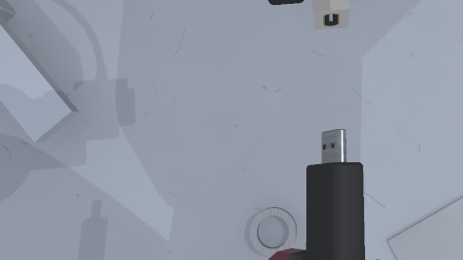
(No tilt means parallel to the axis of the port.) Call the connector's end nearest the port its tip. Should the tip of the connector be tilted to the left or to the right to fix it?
The tip should be tilted to the left.

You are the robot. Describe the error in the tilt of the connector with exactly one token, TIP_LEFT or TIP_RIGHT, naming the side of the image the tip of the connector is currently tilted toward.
TIP_RIGHT

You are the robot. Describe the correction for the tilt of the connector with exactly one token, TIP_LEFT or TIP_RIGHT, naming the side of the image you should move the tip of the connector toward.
TIP_LEFT

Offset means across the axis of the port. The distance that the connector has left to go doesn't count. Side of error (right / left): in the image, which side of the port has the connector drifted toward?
Left

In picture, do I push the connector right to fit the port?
Yes

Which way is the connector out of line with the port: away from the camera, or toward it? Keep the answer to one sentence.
It is out of line away from the camera.

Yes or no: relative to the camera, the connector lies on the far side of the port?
Yes

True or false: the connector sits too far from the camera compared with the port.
True
